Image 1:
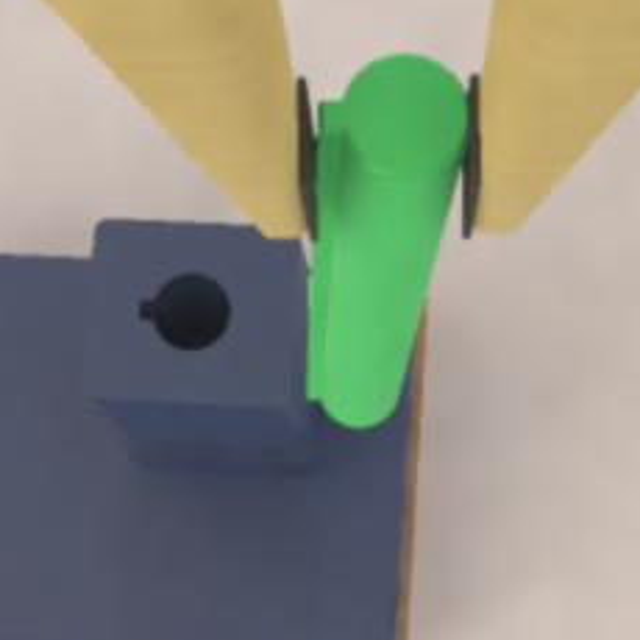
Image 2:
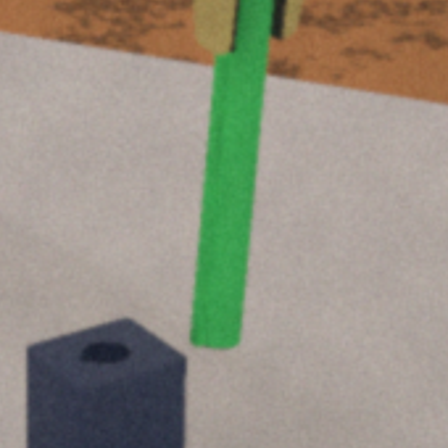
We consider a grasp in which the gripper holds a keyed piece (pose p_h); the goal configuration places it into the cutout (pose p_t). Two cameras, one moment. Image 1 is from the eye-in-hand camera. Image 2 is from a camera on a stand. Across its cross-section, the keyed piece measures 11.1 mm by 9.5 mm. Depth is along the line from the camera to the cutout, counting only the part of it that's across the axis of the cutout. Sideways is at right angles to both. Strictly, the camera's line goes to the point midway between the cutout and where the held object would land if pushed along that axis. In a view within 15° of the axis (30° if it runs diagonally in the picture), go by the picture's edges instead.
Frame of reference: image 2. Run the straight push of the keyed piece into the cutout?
No. Tilt the keyed piece's back end 4 degrees to the left and 4 degrees toward the viewer, pivoting on its lower end. Turn it 5 degrees clockwise, as seen from its back end. Move the keyed piece 22.3 mm to the left and 4.8 mm toward the viewer. Then slide it straight in.
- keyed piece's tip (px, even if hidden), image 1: (359, 389)
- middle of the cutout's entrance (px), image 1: (191, 311)
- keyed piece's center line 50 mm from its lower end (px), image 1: (383, 247)
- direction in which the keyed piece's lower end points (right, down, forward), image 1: [-0.05, 0.09, 0.99]
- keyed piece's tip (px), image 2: (216, 340)
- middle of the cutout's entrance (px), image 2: (106, 352)
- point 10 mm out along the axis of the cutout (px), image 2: (106, 308)
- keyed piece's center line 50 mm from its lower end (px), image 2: (238, 108)
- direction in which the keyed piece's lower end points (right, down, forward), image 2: [-0.06, 0.94, 0.33]
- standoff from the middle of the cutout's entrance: 0.6 mm
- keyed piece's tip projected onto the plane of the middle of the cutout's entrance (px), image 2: (216, 343)
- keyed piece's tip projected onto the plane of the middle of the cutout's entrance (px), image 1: (359, 390)
